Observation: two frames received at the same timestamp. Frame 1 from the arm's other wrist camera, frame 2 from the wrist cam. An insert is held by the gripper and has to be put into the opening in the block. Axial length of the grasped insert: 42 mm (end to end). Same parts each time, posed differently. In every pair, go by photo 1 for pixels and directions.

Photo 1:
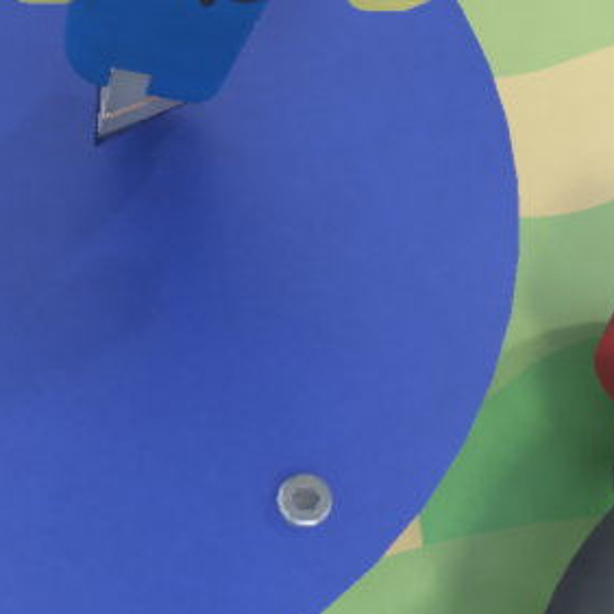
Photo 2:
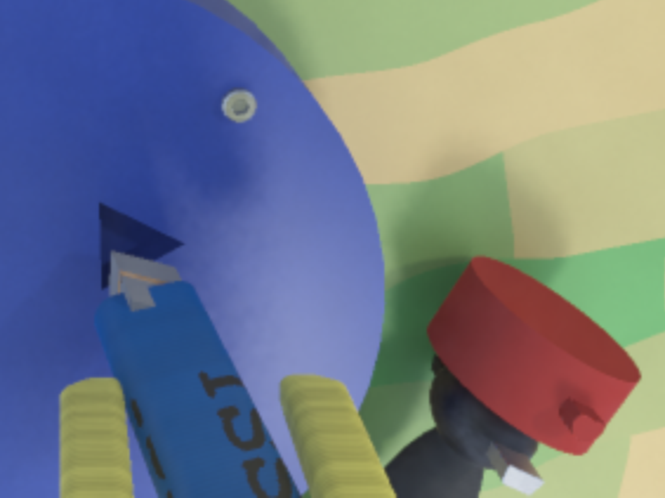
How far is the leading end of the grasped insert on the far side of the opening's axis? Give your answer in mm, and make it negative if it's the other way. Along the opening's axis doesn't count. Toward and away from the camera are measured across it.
-2.5
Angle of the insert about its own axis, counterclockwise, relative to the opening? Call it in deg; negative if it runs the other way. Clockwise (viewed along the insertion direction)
-0.8
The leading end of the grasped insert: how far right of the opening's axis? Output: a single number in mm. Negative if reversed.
-0.2
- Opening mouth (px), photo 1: (137, 86)
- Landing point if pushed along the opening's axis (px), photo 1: (137, 109)
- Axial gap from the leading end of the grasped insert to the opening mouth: 3.0 mm

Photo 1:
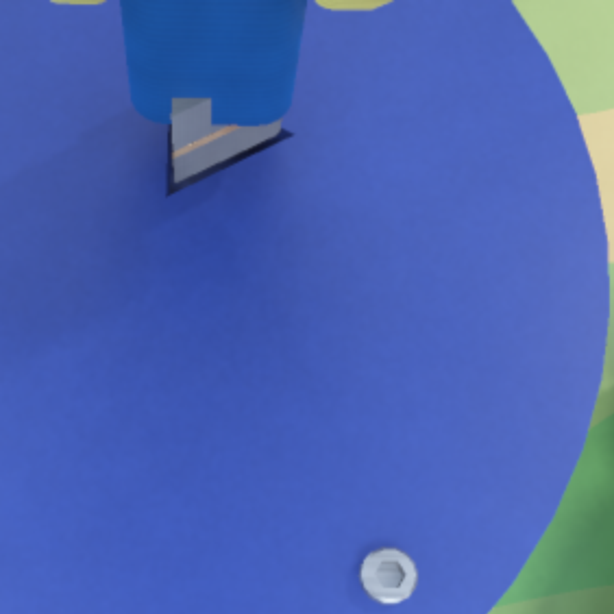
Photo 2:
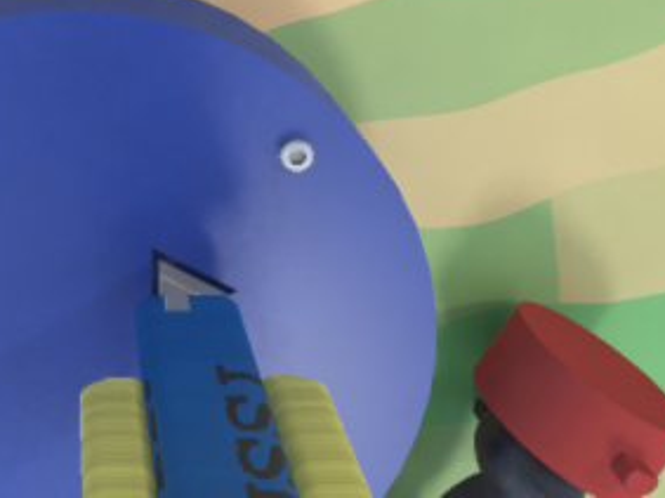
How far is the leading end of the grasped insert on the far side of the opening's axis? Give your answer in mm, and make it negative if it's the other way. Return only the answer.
-0.2
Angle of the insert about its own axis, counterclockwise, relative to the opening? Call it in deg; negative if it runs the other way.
0.0
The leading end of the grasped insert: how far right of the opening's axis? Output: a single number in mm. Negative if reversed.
0.0
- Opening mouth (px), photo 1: (210, 133)
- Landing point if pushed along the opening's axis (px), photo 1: (210, 134)
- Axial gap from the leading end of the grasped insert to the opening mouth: 0.2 mm

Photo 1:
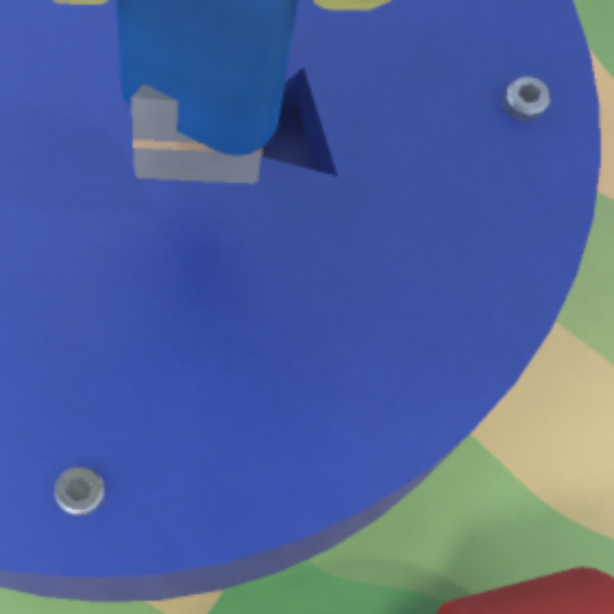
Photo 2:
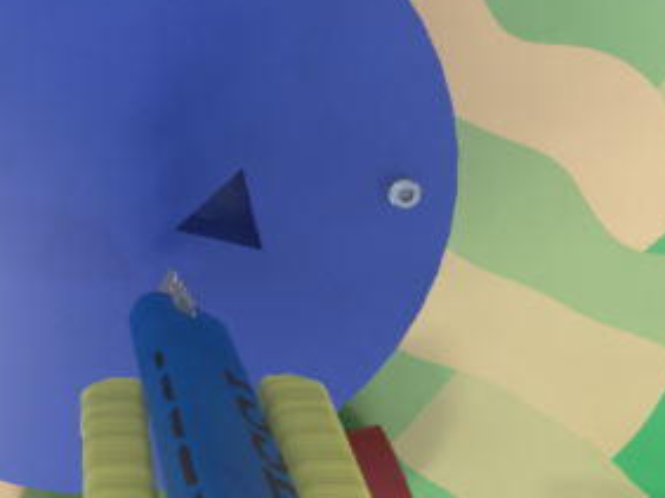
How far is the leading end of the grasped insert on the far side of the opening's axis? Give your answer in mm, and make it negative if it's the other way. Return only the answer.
-9.7
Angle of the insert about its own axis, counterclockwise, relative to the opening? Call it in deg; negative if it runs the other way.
15.7
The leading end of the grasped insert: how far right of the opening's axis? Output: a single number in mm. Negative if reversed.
-8.1
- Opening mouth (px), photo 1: (284, 128)
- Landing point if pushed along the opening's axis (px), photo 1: (196, 206)
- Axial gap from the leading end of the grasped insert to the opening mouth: 7.6 mm

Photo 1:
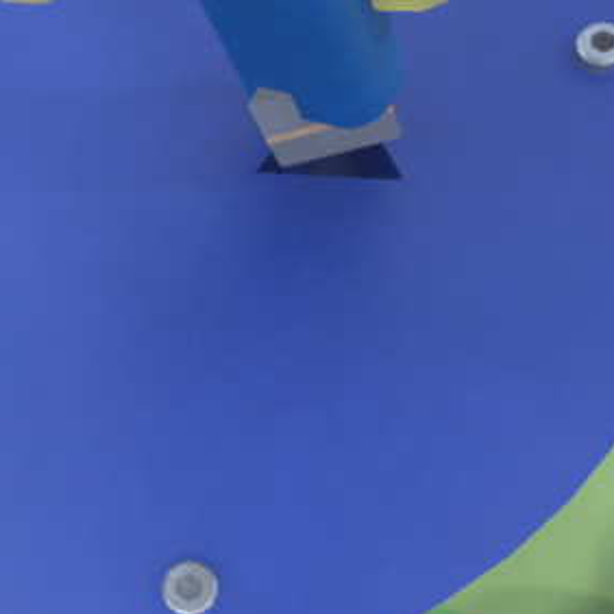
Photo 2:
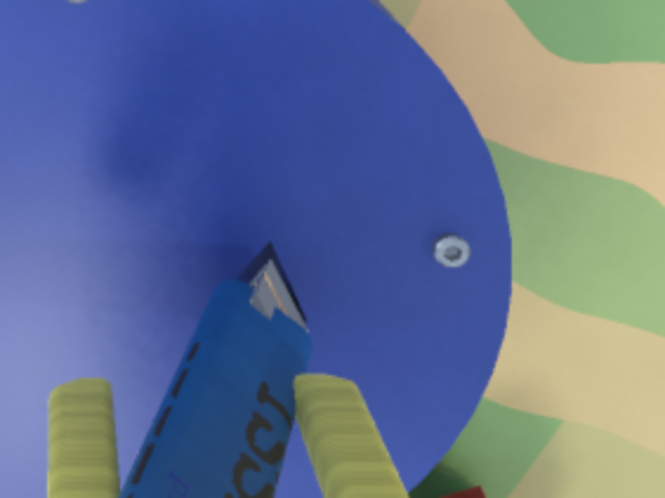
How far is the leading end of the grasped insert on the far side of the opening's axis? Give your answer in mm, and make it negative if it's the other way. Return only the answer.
0.2
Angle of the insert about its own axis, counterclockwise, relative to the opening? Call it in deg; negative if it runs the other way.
5.3
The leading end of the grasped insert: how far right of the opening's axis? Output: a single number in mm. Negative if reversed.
0.6
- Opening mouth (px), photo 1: (332, 139)
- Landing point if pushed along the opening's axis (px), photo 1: (338, 137)
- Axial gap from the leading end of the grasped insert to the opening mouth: 1.9 mm

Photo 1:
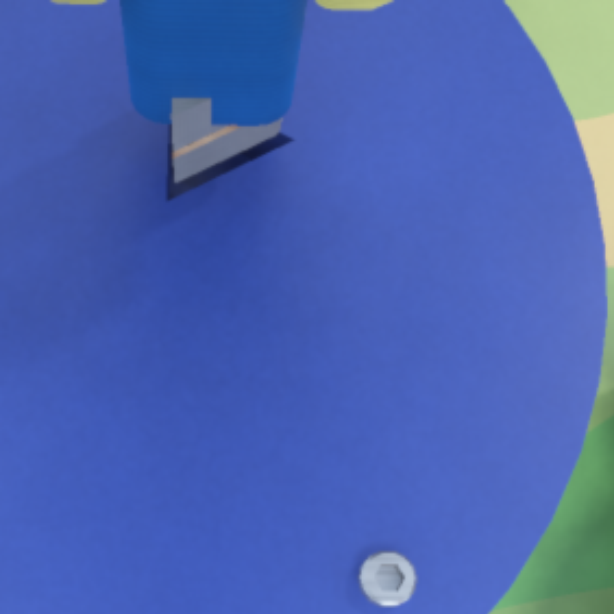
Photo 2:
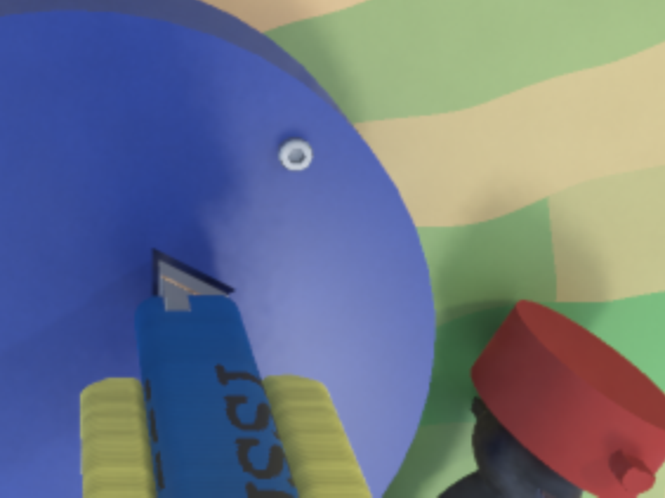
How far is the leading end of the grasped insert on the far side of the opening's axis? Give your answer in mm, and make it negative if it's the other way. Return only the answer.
0.0
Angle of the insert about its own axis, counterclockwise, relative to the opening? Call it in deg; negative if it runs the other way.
0.0
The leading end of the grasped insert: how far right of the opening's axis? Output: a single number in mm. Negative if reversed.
0.0
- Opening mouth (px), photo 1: (210, 138)
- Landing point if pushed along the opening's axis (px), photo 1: (210, 138)
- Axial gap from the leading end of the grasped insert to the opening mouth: 0.6 mm

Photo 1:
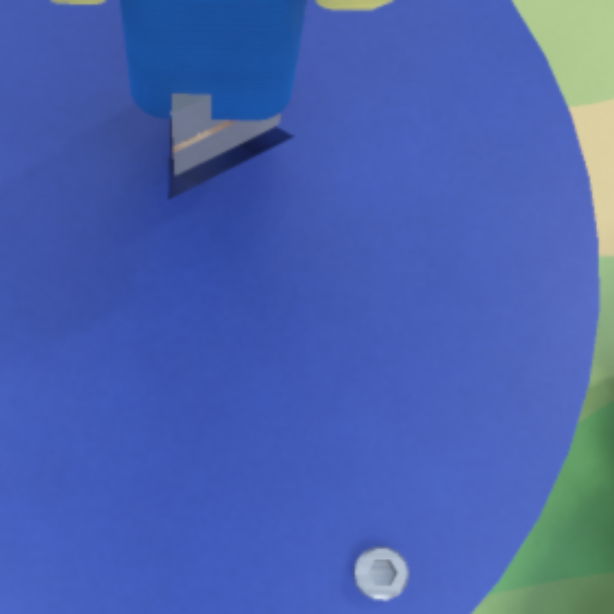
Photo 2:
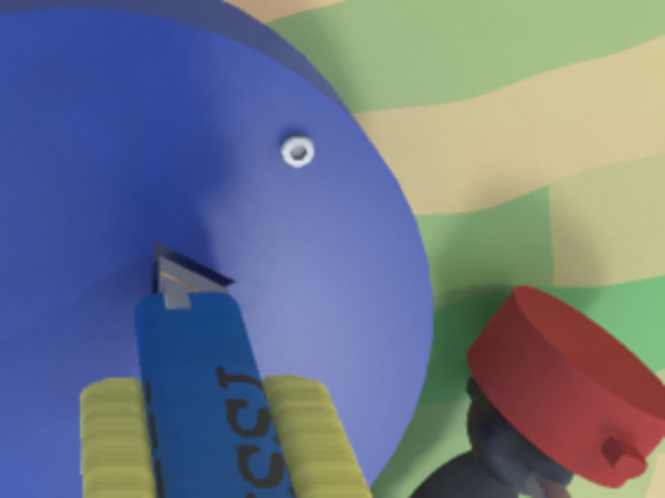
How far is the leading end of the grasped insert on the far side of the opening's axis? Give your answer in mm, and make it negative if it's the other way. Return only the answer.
0.1
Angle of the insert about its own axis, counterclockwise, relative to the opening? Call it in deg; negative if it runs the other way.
0.0
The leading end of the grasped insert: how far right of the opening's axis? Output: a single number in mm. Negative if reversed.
-0.1
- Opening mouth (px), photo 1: (211, 134)
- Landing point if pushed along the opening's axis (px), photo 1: (210, 134)
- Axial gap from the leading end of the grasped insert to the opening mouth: 1.3 mm
